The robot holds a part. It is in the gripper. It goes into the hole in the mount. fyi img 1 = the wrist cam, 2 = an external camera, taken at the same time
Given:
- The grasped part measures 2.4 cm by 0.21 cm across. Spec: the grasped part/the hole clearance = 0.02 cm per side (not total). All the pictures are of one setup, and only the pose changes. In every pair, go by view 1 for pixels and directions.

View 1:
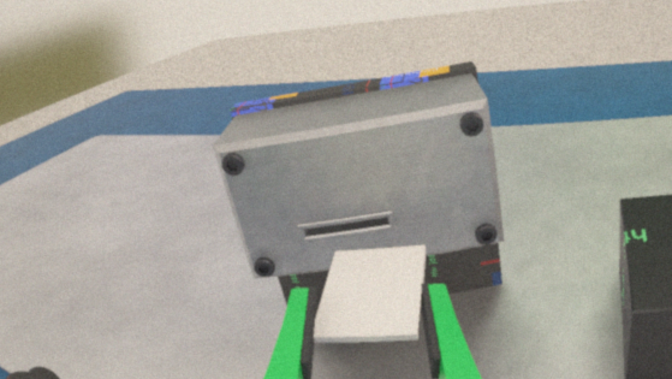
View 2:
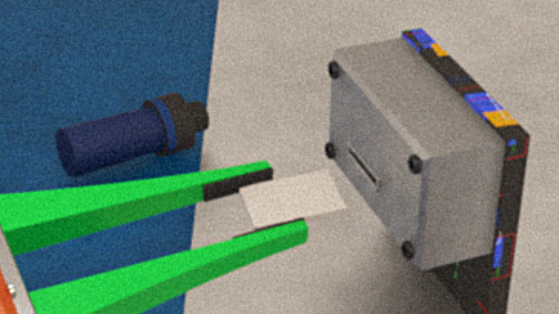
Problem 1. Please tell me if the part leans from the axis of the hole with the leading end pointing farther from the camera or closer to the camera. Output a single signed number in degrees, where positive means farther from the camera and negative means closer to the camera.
-7.0
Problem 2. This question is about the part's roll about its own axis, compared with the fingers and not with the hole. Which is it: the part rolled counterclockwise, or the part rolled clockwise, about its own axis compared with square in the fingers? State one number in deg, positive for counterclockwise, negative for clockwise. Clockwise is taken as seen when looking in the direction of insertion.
9.3
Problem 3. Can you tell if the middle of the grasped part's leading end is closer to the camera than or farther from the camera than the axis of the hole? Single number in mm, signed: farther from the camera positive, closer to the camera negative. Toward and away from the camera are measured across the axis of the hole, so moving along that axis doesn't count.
-1.2

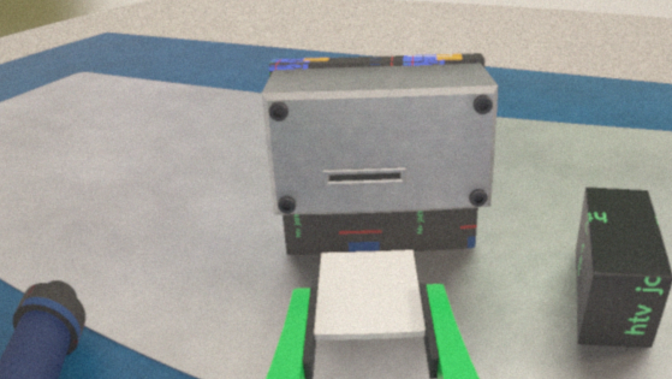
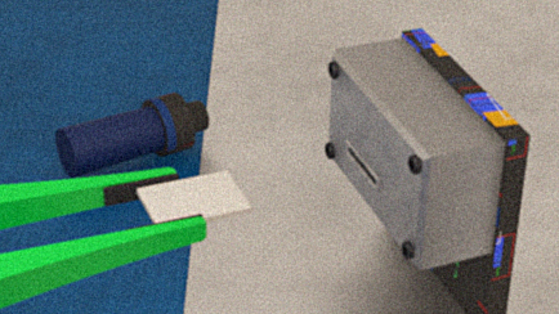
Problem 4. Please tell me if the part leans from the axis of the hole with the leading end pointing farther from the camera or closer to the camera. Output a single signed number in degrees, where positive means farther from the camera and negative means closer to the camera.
0.0
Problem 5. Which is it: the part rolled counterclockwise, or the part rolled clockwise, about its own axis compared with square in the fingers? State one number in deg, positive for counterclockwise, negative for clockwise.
0.0
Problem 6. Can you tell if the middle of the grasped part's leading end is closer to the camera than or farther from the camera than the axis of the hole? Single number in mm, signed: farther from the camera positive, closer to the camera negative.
0.0

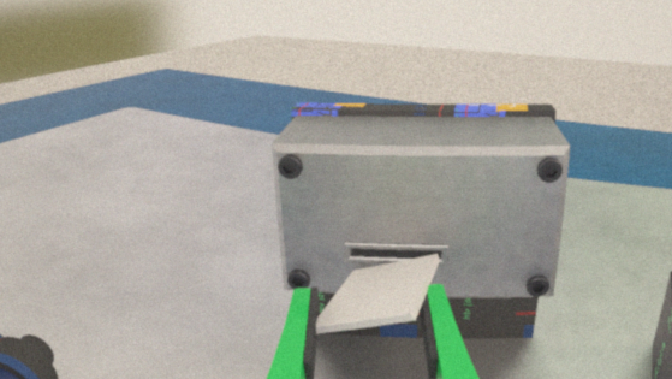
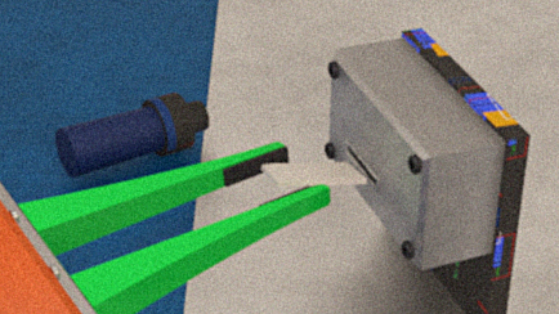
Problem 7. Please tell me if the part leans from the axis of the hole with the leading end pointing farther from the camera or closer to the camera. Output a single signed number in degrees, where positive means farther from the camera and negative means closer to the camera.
4.6
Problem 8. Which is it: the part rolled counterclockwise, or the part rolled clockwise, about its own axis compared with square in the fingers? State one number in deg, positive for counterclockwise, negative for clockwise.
16.4
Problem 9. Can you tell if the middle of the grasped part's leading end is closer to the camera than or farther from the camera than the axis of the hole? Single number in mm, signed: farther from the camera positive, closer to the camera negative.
2.3

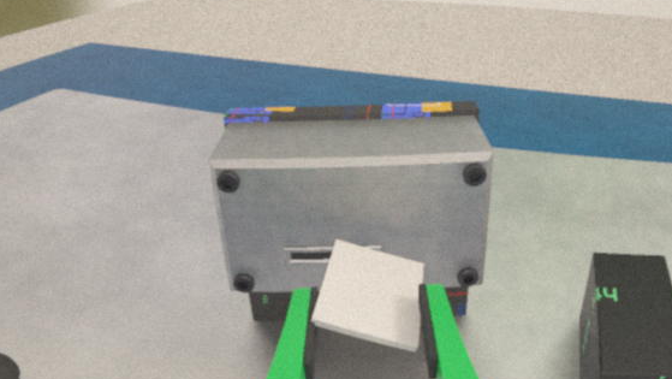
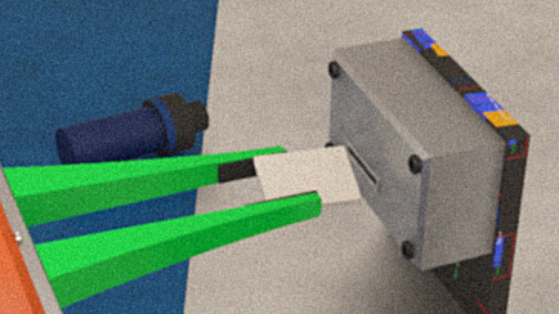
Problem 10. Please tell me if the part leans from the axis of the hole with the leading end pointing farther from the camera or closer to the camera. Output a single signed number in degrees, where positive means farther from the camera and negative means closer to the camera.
-0.6
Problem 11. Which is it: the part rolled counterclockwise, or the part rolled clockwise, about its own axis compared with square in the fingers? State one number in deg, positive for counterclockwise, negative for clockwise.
-16.5
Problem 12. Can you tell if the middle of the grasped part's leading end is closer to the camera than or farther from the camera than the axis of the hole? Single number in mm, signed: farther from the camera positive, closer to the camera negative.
-7.4

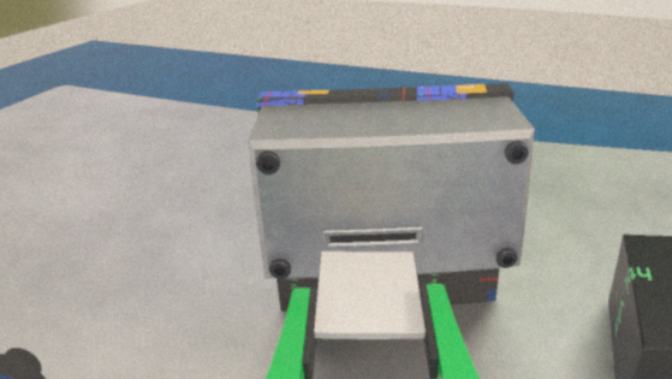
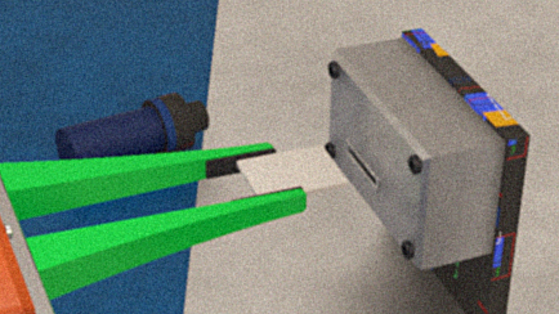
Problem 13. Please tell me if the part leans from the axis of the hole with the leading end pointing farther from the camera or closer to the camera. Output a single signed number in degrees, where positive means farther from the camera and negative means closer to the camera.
-0.1
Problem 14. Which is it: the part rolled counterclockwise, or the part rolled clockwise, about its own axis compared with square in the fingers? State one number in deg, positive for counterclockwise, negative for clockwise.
-2.7
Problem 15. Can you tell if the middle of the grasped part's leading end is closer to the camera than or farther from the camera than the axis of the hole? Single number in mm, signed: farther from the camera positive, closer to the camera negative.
-1.2
